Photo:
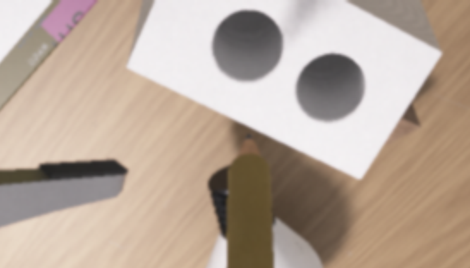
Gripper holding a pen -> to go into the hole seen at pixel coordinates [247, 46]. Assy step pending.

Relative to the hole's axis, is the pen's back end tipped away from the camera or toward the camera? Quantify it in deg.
0°

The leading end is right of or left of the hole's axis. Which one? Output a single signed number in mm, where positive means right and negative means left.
0.1

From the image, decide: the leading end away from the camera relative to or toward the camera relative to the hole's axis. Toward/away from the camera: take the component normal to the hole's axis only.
Away

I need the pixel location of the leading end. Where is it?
[248, 135]

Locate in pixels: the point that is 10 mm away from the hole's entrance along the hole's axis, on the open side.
[248, 63]

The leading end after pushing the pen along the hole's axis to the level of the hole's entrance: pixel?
[248, 99]
